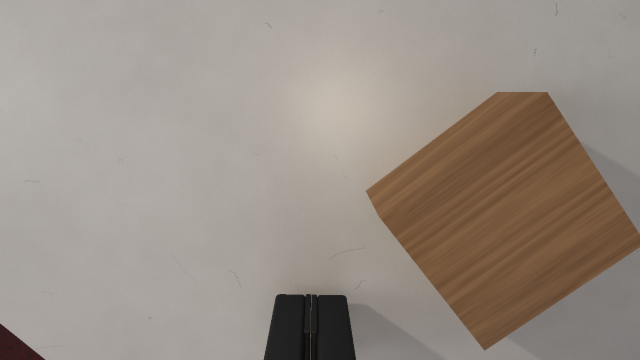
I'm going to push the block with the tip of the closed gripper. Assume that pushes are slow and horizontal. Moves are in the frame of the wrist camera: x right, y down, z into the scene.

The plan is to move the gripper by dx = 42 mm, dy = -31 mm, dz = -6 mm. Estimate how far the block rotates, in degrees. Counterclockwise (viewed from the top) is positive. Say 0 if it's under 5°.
0

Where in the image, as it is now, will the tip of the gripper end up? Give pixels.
(431, 238)
